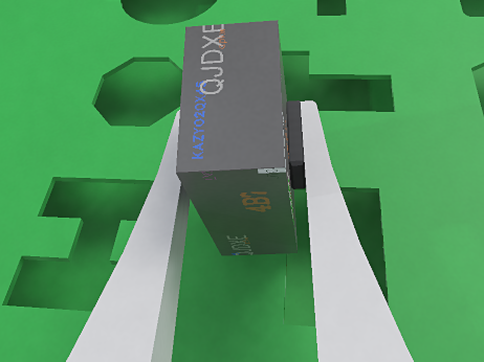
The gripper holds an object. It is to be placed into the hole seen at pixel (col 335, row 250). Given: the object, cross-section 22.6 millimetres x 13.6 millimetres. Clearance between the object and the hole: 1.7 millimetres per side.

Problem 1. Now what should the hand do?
Swing the object's tail end 11.8° away from the camera, pivoting on its bottom. Turn it 4.8° clockwise, as seen from its tail end. Move the object 13.3 mm right and 10.8 mm towards the camera. Then slide it straight in.
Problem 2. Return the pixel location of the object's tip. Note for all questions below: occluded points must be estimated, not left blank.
[258, 193]
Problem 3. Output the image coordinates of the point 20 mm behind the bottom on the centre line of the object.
[246, 149]
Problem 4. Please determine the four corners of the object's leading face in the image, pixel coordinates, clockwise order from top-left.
[223, 140], [291, 136], [297, 253], [221, 256]
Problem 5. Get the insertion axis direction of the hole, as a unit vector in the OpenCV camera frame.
[0.09, 0.73, 0.68]
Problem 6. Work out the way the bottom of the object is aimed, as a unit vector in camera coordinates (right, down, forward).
[0.12, 0.57, 0.81]
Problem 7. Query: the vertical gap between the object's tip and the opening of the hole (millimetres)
2.6
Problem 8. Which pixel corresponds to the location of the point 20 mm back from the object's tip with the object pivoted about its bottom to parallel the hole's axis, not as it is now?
[248, 127]
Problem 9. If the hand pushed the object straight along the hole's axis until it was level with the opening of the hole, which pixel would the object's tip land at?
[259, 200]
